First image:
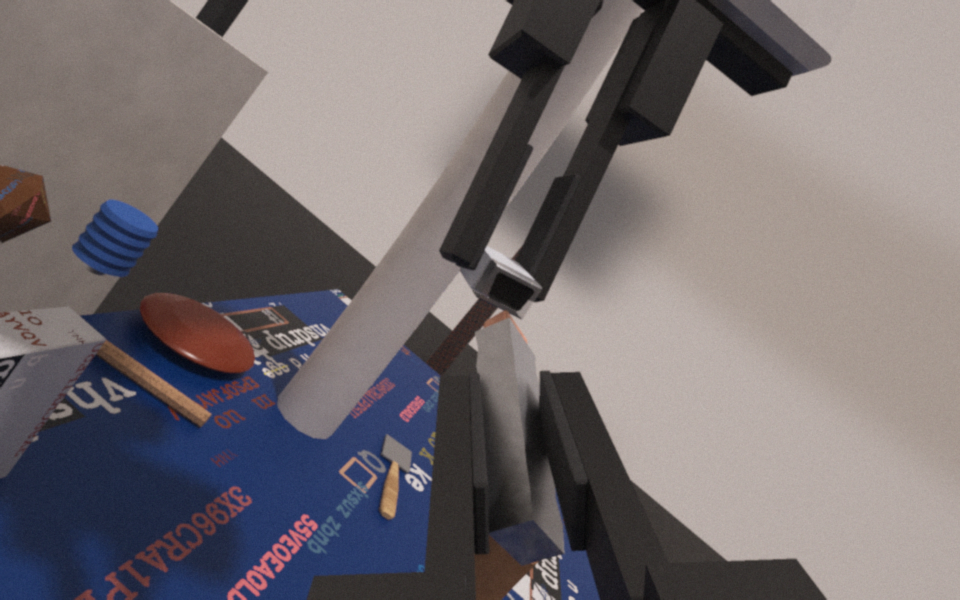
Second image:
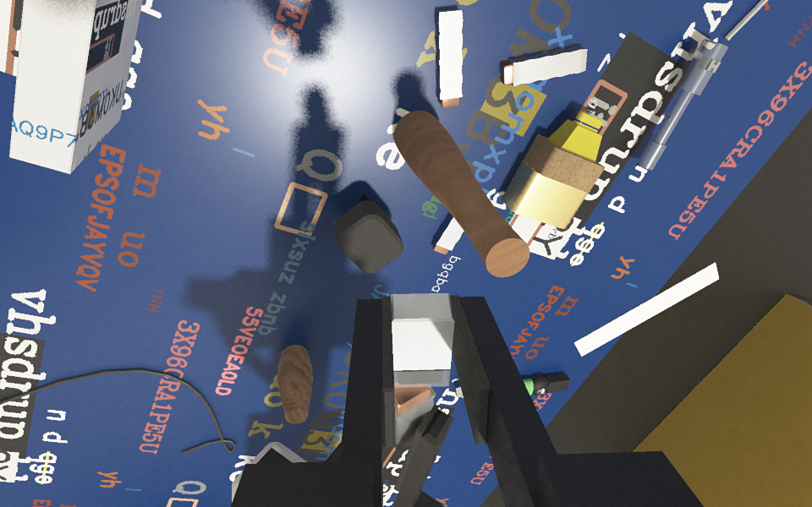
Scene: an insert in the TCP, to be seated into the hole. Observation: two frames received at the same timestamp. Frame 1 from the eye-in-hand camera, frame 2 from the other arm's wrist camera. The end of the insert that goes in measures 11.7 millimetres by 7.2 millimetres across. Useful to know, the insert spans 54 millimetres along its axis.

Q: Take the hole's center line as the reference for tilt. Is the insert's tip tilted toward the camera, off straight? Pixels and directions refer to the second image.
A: Yes.

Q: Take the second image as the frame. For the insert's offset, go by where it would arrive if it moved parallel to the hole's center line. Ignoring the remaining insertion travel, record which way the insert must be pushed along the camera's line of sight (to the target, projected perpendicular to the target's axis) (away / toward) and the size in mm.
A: Toward, 5.9 mm

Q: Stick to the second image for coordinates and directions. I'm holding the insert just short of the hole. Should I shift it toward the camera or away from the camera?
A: I should shift it toward the camera.

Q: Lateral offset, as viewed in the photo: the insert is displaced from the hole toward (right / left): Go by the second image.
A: Left
